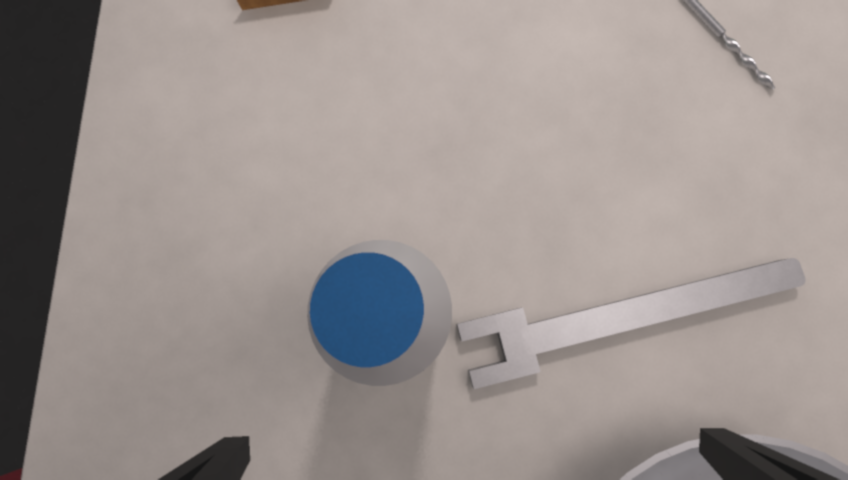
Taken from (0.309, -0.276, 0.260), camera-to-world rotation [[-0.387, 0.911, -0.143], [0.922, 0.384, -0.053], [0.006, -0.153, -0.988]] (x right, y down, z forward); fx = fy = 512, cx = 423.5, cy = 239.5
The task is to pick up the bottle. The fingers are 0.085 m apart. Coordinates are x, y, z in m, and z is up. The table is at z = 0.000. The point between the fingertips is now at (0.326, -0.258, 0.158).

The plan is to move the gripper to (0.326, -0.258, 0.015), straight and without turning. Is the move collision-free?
No.
